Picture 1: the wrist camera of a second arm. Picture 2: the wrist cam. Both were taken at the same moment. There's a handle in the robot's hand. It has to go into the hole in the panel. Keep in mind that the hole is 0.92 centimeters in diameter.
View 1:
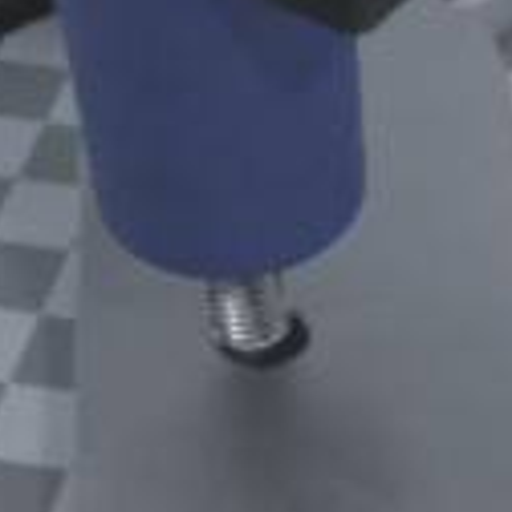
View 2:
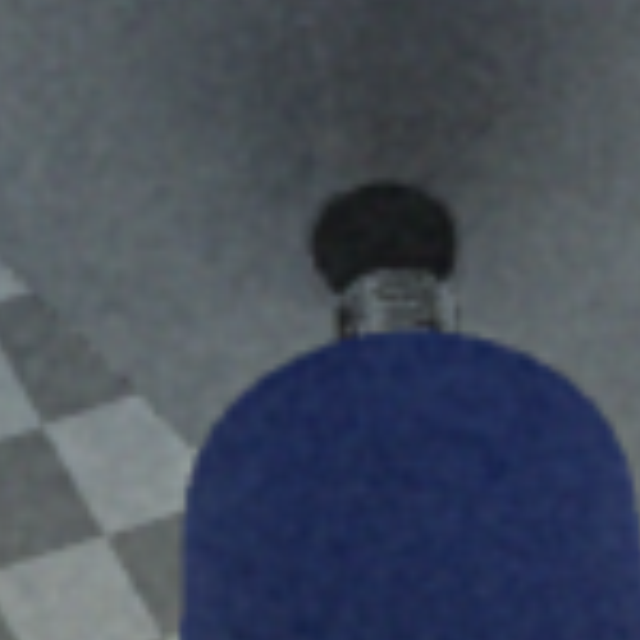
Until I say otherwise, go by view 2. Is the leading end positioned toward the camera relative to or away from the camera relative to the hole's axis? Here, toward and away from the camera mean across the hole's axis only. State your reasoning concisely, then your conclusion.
View 2: leading end at (397, 320), hole at (384, 253)
View 1: leading end at (251, 322), hole at (263, 330)
Let g be the gap along the axis, d the offset away from view 2's camera, and s the offset to the right in view 2
s ≈ 0.8 mm
In view 2 it looks 4.1 mm out along the axis: 0.5 g + 0.86 d = 4.1
In view 1 it looks 1.0 mm out along the axis: 0.66 g - 0.54 d - 0.52 s = 1.0
Solving: g = 4.1 mm, d = 2.4 mm
=> Away
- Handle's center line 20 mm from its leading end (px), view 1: (232, 184)
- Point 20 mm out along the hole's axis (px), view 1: (241, 193)
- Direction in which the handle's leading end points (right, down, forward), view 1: [-0.06, 0.61, 0.79]
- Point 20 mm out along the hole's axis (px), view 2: (382, 434)
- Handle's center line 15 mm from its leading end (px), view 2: (406, 462)
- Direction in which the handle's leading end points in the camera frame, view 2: [-0.05, -0.49, 0.87]
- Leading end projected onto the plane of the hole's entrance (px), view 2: (397, 286)
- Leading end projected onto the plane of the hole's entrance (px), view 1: (255, 348)
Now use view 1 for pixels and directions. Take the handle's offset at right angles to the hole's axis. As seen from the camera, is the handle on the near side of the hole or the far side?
near
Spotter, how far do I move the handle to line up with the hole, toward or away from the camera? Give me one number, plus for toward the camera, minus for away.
-2.2 mm
